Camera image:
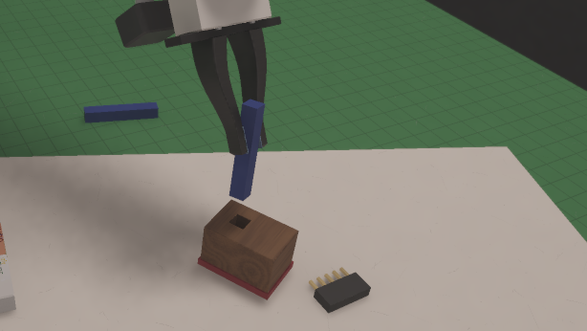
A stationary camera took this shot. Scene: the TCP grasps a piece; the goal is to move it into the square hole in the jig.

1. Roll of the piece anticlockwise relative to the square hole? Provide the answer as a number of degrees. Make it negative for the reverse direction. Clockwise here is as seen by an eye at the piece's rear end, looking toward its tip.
-1
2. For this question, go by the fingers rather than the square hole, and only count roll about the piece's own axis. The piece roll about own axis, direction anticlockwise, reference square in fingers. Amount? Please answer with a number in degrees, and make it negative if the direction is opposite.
15
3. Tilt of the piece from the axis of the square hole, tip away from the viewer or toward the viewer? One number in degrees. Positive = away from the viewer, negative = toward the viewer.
-9
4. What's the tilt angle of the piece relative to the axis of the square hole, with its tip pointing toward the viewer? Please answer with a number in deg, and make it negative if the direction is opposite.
9
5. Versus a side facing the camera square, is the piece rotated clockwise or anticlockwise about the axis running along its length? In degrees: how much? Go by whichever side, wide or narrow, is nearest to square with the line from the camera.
Clockwise, 25 deg
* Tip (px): (239, 195)
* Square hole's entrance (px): (240, 221)
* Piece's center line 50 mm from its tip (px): (248, 137)
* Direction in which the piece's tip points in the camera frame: [-0.09, 0.87, 0.49]
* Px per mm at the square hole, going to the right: 1.3
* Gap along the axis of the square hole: 24.8 mm
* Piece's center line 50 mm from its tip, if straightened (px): (247, 142)
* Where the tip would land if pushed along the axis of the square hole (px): (236, 219)
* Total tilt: 9 deg
